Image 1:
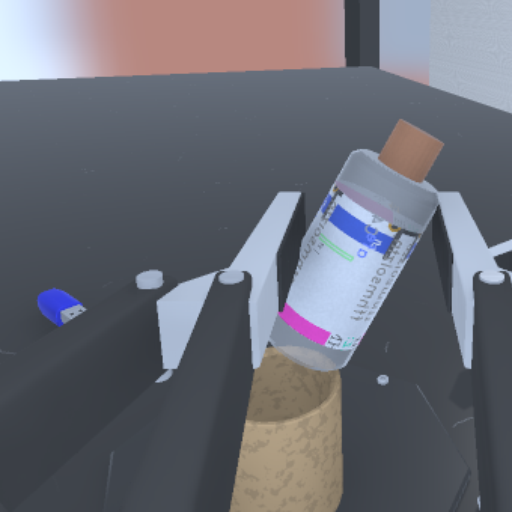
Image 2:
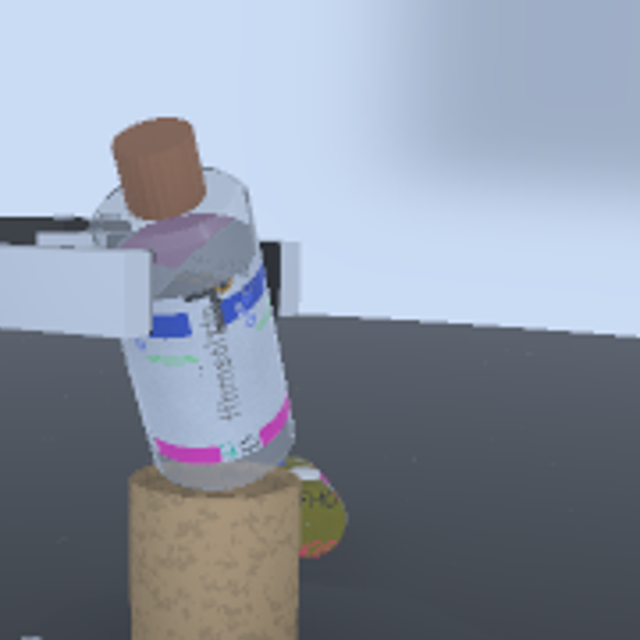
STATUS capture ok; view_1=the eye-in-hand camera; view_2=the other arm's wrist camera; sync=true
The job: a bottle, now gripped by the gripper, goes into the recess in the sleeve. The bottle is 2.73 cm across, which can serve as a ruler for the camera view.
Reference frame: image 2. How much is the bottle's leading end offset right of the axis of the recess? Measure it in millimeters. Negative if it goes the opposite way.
+2

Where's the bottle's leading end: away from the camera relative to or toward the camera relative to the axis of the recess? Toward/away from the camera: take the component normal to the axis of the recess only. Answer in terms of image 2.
Toward

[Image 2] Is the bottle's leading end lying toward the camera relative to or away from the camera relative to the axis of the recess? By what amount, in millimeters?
Toward, 9 mm

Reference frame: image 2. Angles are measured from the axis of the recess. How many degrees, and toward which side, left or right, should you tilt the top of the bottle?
11 degrees, right

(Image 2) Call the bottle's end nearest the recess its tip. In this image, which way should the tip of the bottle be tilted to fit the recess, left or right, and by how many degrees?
Left, 11 degrees

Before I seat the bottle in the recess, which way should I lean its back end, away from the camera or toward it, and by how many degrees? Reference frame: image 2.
Away from the camera, by 28 degrees.

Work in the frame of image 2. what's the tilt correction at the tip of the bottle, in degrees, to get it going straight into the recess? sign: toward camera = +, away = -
+28°
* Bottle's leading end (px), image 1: (301, 342)
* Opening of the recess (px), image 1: (276, 381)
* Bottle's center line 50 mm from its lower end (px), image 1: (390, 187)
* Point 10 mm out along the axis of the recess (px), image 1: (275, 348)
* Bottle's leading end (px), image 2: (225, 449)
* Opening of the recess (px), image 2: (215, 477)
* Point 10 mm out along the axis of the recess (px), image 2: (216, 427)
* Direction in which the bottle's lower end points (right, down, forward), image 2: [0.15, 0.70, 0.70]
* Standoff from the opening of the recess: 7 mm
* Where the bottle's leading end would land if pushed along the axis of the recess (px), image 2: (224, 487)
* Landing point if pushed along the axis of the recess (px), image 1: (302, 366)
